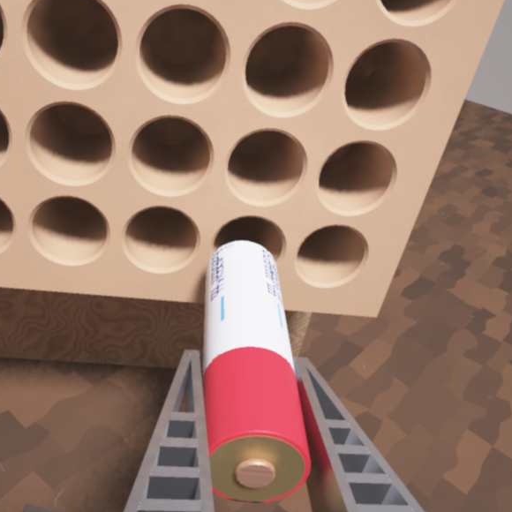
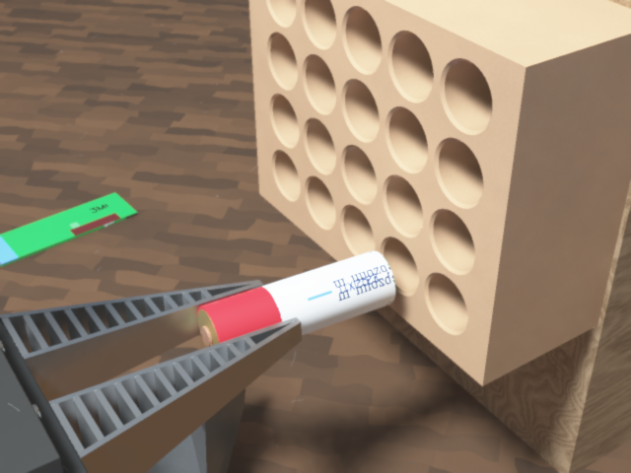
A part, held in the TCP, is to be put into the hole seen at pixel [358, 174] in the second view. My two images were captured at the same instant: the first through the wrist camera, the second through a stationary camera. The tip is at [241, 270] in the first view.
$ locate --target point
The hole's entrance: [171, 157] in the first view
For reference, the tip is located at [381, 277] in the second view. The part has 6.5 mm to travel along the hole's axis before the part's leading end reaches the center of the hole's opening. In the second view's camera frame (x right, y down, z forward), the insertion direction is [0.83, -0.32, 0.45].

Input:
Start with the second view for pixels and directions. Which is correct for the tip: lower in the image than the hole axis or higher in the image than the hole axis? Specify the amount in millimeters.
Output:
lower, 39 mm
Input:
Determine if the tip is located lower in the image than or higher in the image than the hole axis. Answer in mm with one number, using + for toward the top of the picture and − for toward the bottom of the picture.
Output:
-39
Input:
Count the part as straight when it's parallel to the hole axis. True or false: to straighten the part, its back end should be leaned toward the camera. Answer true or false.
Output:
true
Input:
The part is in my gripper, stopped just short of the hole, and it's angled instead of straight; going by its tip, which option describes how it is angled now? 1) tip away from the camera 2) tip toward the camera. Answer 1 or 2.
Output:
2
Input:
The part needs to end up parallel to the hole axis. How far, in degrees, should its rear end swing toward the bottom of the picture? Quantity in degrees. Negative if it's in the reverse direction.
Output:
3.8
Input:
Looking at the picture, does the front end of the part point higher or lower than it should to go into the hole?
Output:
lower
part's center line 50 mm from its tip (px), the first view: [249, 392]
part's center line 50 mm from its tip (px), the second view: [261, 318]
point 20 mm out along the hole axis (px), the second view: [314, 190]
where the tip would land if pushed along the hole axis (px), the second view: [394, 271]
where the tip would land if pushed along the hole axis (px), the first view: [238, 259]
